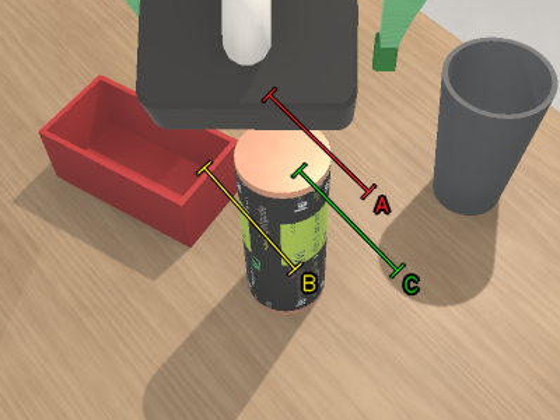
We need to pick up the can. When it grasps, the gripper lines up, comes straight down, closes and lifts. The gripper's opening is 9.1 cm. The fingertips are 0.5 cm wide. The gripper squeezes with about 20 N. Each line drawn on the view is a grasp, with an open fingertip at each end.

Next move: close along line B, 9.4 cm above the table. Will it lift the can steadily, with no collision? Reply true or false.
false
